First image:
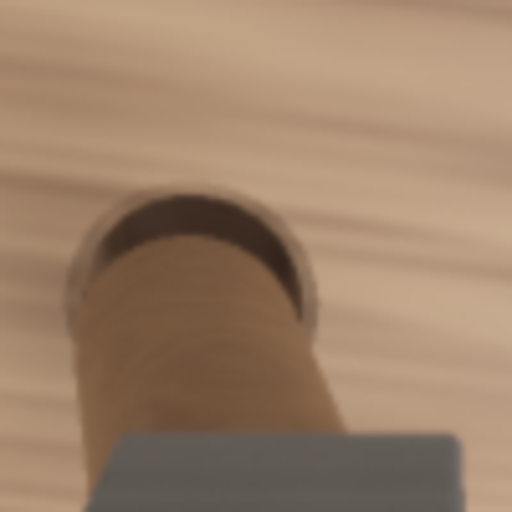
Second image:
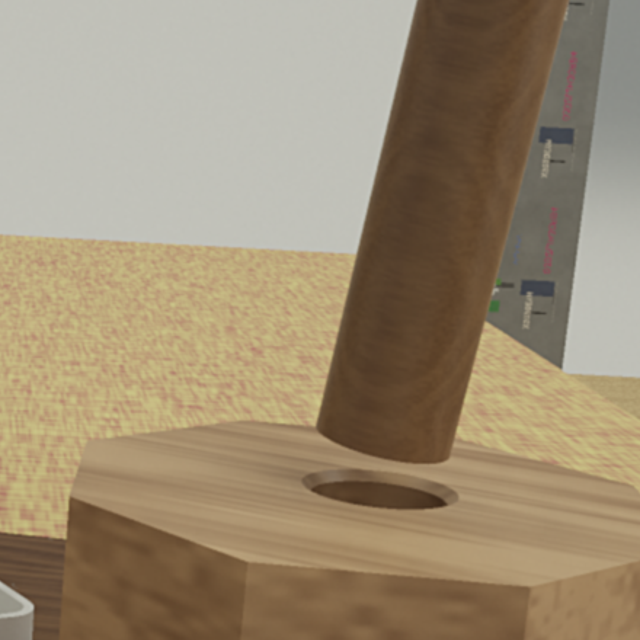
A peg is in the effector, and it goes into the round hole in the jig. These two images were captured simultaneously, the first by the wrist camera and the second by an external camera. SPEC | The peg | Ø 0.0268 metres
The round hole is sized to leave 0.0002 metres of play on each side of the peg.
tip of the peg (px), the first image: (186, 345)
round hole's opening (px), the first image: (192, 306)
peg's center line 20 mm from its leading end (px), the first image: (200, 398)
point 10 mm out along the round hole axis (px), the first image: (187, 327)
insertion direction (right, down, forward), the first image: [-0.05, -0.34, 0.94]
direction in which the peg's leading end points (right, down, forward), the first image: [-0.19, -0.36, 0.91]
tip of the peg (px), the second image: (382, 440)
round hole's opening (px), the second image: (379, 488)
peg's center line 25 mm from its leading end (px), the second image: (412, 319)
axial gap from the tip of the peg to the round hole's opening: 10.4 mm
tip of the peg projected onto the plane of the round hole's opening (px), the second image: (377, 490)
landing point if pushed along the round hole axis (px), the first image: (191, 323)

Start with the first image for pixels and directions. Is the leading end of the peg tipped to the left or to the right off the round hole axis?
left

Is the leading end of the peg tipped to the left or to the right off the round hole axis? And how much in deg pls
left, 7.9 degrees

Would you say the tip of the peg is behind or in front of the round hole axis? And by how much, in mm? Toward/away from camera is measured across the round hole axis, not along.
behind, 2.1 mm

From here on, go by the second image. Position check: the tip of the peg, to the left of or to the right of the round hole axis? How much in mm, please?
left, 0.5 mm
